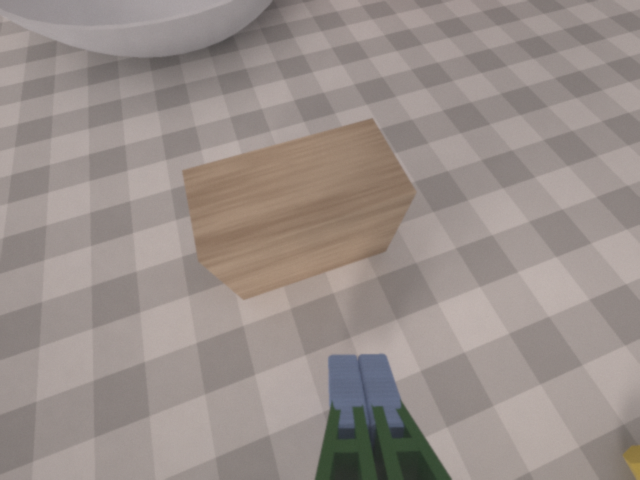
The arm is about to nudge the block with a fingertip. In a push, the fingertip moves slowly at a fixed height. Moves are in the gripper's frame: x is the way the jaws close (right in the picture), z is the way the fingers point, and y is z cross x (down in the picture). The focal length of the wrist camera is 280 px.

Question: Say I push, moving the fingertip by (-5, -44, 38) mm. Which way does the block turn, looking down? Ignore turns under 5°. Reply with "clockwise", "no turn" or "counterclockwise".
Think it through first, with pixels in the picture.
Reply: The push goes from (356, 373) to (334, 211).
In the picture, it goes mostly up.
The center of mass is at (301, 218). Projected to the push's height, it's at (303, 229).
The push's line passes right of the center of mass.
Pushing up, right of the center of mass, turns it counterclockwise.
Answer: counterclockwise

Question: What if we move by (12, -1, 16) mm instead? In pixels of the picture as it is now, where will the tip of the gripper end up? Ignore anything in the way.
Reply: (384, 337)

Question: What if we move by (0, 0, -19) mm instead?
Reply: (366, 431)

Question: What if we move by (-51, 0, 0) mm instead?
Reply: (191, 376)
